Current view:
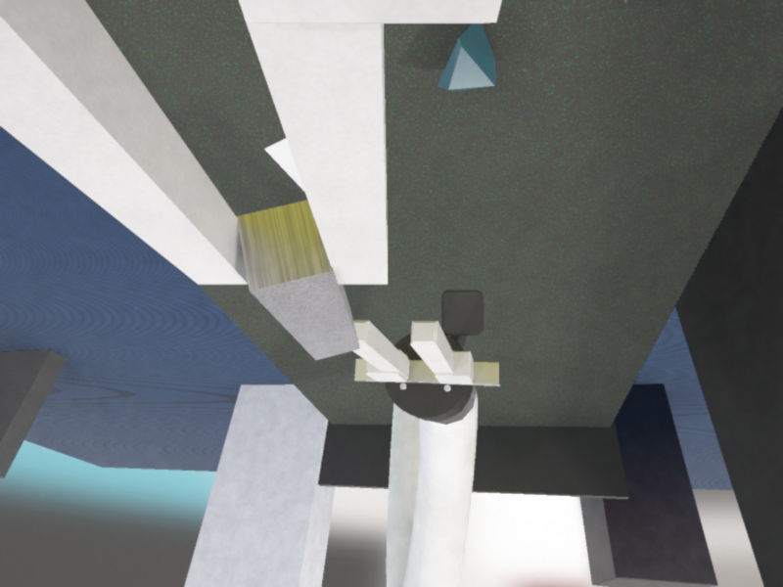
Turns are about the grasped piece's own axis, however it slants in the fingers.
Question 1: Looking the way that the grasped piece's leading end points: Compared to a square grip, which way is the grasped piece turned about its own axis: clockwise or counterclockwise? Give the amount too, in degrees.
counterclockwise, 15°
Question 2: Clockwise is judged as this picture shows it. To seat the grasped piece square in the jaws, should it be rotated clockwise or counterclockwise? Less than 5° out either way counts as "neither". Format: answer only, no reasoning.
clockwise
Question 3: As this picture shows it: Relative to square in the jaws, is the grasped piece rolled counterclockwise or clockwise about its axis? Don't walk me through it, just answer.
counterclockwise
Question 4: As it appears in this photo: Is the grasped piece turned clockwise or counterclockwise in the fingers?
counterclockwise
